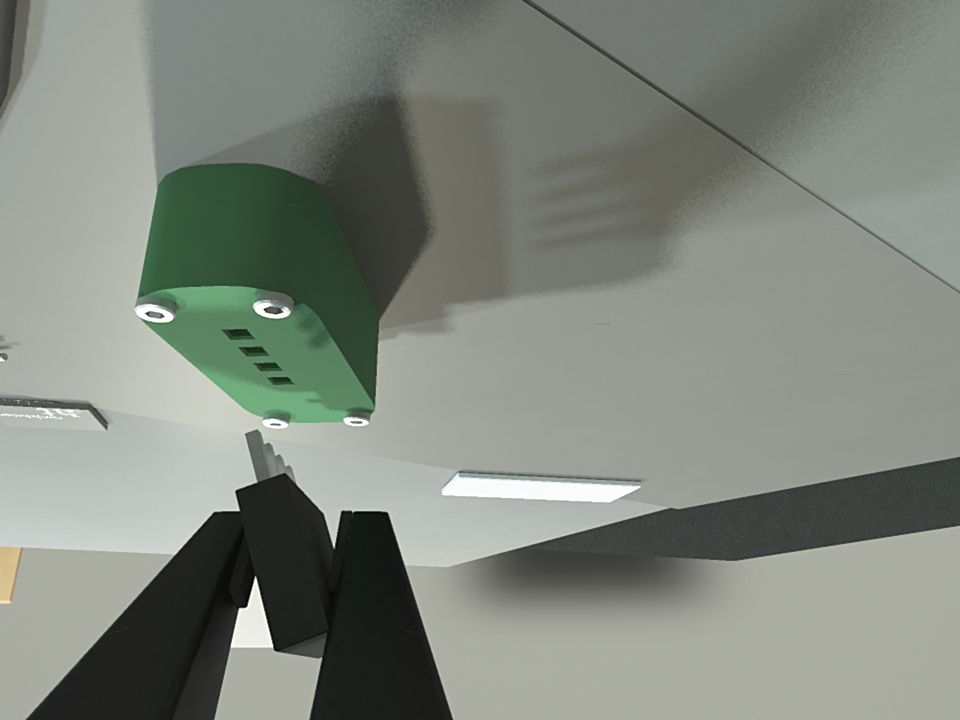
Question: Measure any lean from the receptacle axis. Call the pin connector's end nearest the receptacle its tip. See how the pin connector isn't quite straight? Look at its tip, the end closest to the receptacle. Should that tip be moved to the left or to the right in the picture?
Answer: Right
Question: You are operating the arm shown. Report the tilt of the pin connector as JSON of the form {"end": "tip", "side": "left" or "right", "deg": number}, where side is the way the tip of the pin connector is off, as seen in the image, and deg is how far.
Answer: {"end": "tip", "side": "left", "deg": 18.7}
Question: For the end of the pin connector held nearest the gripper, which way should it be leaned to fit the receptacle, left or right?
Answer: left
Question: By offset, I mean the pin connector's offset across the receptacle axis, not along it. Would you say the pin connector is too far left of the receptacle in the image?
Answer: No
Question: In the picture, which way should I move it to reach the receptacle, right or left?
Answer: left
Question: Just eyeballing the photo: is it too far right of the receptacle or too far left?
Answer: It's too far right.
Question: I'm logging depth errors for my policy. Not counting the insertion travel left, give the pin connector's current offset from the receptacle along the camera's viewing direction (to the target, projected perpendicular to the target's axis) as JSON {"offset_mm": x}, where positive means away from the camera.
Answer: {"offset_mm": 9}
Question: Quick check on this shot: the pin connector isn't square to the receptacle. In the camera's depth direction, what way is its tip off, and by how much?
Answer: Away from the camera, 7.8°
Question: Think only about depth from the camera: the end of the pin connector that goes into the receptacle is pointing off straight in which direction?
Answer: Away from the camera
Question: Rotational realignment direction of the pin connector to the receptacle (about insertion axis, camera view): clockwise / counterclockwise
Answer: counterclockwise
